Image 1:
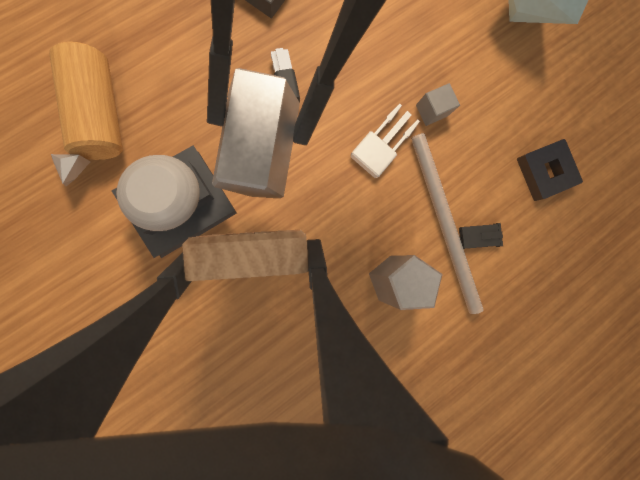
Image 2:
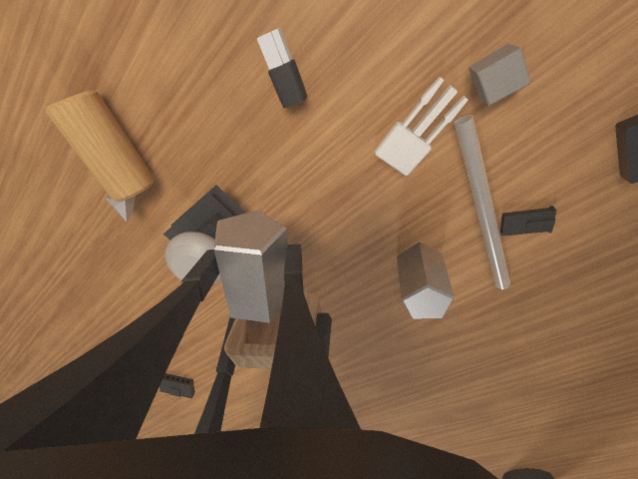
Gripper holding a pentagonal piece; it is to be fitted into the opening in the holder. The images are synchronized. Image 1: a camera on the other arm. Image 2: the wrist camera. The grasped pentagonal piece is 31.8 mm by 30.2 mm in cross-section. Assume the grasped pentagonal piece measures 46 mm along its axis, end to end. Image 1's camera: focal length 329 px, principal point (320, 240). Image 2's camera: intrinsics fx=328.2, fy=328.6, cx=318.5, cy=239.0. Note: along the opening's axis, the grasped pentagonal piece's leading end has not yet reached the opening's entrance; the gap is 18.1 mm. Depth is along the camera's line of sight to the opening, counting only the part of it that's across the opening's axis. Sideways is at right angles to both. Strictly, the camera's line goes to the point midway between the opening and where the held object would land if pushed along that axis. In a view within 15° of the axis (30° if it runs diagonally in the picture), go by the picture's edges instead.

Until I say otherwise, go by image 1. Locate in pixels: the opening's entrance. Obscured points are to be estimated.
(249, 233)
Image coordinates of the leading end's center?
(246, 191)
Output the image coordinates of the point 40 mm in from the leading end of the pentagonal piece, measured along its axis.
(262, 100)
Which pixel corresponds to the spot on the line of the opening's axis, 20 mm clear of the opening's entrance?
(245, 186)
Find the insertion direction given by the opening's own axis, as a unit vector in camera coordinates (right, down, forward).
[0.06, 1.00, 0.05]
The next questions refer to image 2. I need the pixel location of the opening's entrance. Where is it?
(269, 320)
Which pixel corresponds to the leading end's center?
(258, 300)
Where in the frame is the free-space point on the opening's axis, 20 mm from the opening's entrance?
(257, 298)
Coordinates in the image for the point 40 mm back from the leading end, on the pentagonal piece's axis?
(249, 239)
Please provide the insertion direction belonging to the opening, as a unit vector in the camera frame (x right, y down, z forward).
[0.22, 0.74, 0.64]
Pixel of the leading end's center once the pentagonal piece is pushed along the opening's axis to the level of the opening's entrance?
(269, 320)
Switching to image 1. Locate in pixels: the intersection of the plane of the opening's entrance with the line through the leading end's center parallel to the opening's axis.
(248, 233)
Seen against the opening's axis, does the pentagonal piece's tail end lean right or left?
right
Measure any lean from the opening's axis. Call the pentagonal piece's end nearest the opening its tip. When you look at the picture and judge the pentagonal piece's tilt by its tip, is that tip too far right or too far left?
The tip is too far left.
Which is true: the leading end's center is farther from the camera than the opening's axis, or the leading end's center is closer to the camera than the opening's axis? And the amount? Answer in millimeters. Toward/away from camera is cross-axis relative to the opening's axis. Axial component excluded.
0.0 mm
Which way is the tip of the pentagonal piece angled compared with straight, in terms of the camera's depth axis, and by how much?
Toward the camera, 3°
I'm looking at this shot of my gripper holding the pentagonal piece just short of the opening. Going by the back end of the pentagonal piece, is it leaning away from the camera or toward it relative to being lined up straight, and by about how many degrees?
Away from the camera, 3°
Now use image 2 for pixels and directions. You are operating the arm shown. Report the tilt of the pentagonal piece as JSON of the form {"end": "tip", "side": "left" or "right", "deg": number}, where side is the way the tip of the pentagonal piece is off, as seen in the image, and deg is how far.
{"end": "tip", "side": "left", "deg": 13}
